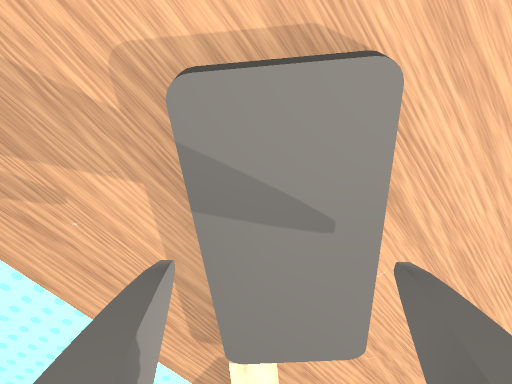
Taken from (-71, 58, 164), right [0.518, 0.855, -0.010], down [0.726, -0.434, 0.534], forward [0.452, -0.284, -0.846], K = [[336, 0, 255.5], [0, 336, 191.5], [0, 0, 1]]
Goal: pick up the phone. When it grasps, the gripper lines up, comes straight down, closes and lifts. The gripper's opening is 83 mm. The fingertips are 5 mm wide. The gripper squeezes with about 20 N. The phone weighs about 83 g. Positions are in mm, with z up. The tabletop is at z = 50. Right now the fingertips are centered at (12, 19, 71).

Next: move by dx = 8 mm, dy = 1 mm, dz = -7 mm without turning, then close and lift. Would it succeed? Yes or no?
No
